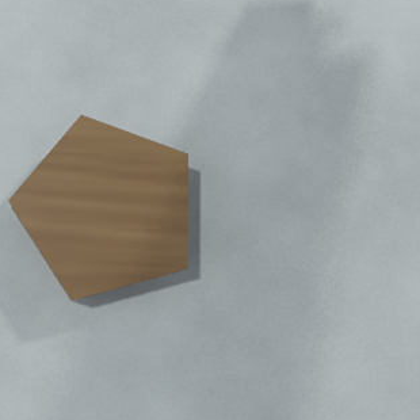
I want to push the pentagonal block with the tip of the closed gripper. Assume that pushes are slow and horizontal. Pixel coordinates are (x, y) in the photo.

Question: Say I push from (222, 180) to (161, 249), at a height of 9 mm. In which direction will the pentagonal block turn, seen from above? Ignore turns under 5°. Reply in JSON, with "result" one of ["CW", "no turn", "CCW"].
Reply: {"result": "CW"}
